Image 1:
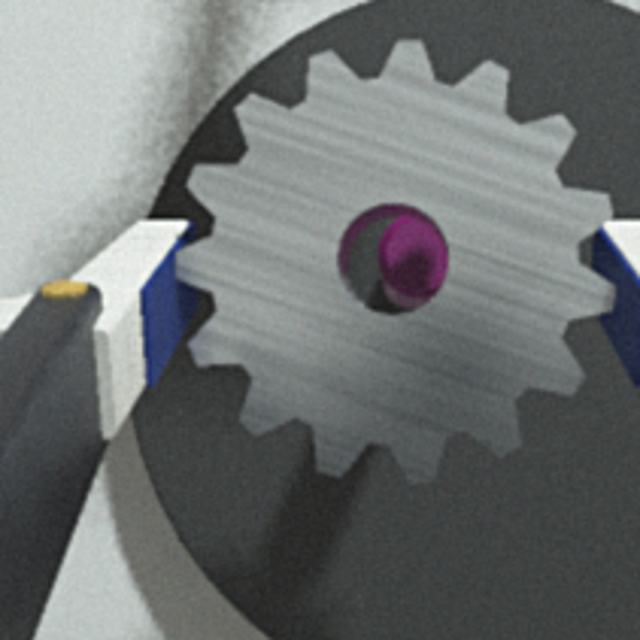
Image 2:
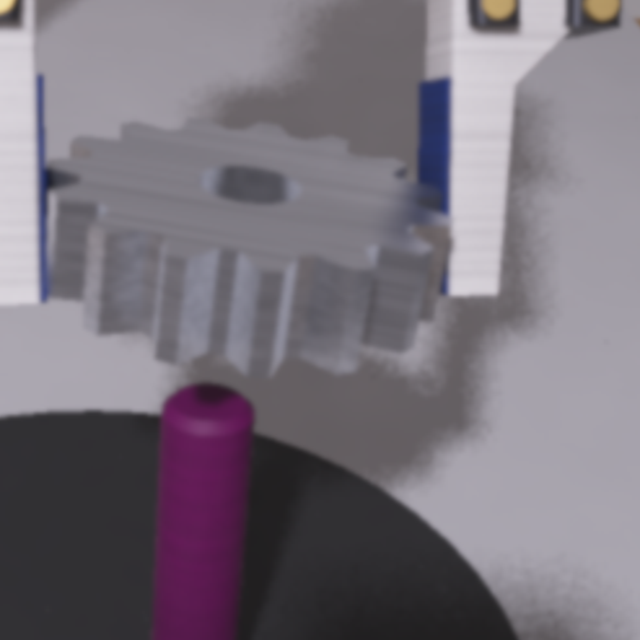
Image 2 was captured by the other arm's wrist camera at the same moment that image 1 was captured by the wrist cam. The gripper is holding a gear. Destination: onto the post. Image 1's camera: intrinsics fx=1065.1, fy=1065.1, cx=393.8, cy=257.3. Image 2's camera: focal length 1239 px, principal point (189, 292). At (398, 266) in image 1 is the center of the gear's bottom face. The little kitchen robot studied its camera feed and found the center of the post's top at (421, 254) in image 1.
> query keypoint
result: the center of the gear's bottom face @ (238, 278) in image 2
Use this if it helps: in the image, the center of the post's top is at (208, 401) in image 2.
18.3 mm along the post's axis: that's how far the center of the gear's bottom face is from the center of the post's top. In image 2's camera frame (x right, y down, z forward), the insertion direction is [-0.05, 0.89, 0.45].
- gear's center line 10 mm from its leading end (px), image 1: (394, 261)
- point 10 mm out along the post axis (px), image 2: (212, 341)
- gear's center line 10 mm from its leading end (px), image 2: (246, 213)
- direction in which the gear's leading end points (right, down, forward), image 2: [-0.10, 0.89, 0.44]
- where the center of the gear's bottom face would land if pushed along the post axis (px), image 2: (230, 389)
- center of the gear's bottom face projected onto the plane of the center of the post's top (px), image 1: (397, 275)
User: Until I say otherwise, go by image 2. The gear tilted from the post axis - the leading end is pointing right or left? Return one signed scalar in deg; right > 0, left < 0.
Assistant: -3
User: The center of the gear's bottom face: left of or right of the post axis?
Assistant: right
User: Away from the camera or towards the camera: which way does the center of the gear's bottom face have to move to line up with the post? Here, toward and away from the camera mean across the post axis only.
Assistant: towards
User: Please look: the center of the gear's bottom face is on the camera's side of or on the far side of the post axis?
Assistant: far side
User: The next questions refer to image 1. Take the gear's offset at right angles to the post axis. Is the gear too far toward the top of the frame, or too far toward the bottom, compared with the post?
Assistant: Too far toward the bottom
